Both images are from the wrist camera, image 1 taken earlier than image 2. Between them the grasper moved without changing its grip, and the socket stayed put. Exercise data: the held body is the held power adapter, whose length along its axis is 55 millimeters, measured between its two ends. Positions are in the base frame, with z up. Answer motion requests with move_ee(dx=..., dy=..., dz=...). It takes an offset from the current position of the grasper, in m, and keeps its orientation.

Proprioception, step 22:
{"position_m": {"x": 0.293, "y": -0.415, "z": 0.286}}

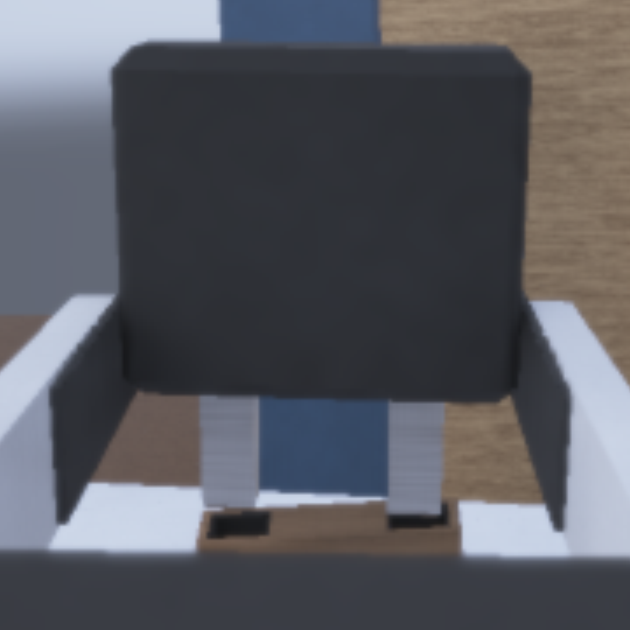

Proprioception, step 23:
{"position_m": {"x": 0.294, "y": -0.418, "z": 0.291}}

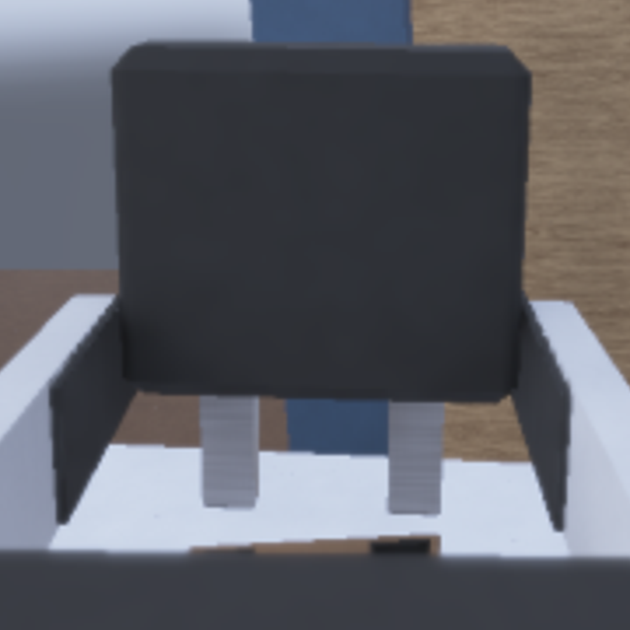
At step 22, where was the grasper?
{"x": 0.293, "y": -0.415, "z": 0.286}

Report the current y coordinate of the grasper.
-0.418
